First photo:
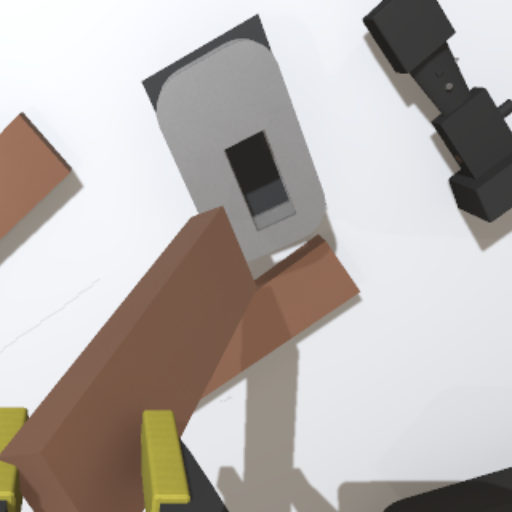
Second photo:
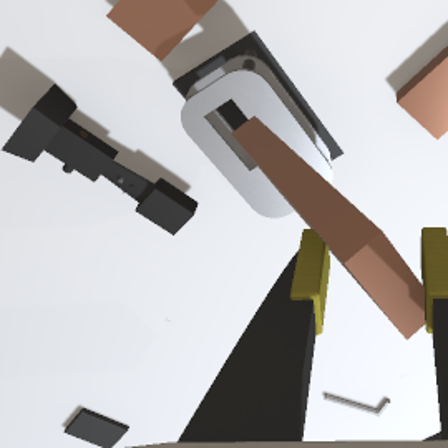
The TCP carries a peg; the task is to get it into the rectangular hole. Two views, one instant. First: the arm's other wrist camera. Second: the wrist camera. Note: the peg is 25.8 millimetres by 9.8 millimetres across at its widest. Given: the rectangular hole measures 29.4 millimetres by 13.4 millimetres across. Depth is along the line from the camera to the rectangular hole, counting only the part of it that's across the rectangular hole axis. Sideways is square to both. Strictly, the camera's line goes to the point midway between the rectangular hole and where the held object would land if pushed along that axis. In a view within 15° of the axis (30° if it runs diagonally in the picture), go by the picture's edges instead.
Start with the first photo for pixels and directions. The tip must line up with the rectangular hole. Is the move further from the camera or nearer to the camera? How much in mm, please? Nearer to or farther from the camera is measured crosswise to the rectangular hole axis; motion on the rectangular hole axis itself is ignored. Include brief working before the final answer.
The first photo: tip at [224, 252], rectangular hole at [260, 182]
The second photo: tip at [265, 153], rectangular hole at [240, 136]
Let g be the gap along the axis, d the offset away from the first photo's camera, and s the offset to the right in the first photo
s ≈ -15.5 mm
In the first photo it looks 12.7 mm out along the axis: 0.25 g + 0.96 d + 0.14 s = 12.7
In the second photo it looks 4.4 mm out along the axis: 0.43 g - 0.71 d + 0.56 s = 4.4
Solving: g = 39.2 mm, d = 5.3 mm
Answer: Nearer, 5.3 mm
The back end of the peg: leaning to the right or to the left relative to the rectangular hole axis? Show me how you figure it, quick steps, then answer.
Tip at [224, 252]
50 mm back along its center line: [162, 349]
If it were straight, that would be at [237, 331]
The difference has a component of 78.0 px to the left
At about 4.62 px/mm, that's 78.0 / 4.62 = 16.9 mm
Its back end leans asin(16.9 / 50) = 20° that way, so its tip points to the right
Answer: Left
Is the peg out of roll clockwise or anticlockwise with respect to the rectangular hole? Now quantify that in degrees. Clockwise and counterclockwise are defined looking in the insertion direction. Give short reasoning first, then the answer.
Across its tip, its midline runs from [206, 211] to [241, 292]
Matched to the rectangular hole, that would run from [206, 211] to [241, 292]
So it's rolled about 0°
Answer: 0 deg
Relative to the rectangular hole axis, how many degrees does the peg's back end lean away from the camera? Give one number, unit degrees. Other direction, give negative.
1
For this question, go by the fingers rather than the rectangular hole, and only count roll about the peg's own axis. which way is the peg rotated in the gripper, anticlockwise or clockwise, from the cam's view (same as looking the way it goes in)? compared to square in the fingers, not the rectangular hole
anticlockwise
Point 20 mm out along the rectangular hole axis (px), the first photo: [267, 198]
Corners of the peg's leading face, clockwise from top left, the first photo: [191, 216], [222, 205], [257, 287], [226, 296]
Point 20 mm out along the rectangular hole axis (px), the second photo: [237, 159]
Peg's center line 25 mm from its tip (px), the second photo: [287, 175]
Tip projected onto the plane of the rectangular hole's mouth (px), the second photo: [268, 108]
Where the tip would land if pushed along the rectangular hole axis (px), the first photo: [218, 214]
